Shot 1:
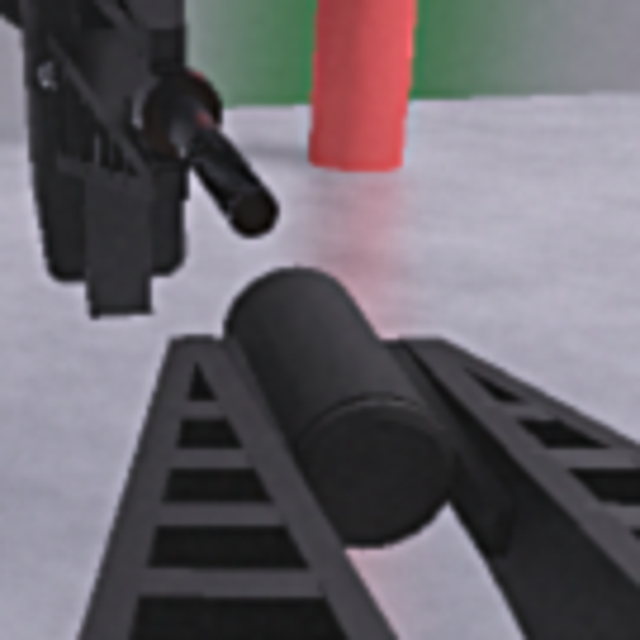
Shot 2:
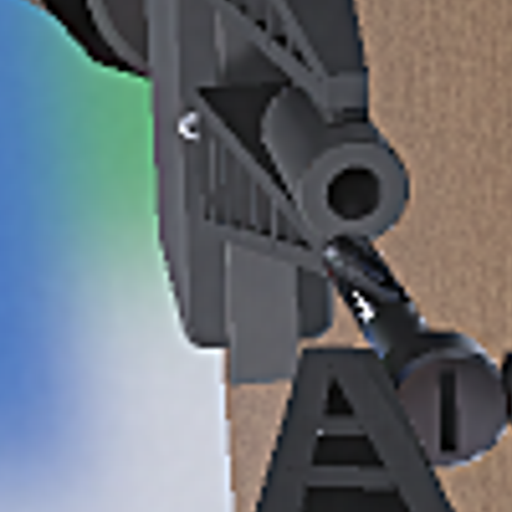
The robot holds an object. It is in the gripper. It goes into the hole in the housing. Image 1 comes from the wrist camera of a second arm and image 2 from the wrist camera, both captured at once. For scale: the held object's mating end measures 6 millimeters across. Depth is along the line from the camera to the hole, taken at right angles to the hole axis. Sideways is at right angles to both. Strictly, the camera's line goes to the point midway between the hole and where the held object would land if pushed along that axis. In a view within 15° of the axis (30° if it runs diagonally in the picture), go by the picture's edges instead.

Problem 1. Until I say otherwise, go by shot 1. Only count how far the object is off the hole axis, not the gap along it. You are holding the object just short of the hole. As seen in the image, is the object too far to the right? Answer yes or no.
Yes
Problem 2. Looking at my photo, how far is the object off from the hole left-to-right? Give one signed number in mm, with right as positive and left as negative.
+2.8 mm
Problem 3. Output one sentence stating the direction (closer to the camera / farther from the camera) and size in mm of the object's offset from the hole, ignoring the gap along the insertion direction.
The object is 3.7 mm closer to the camera.
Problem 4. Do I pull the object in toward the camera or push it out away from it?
Push it out away from the camera, 3.7 mm.
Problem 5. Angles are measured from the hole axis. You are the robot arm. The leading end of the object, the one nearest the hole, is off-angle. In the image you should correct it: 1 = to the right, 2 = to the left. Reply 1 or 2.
2
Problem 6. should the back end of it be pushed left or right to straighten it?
right
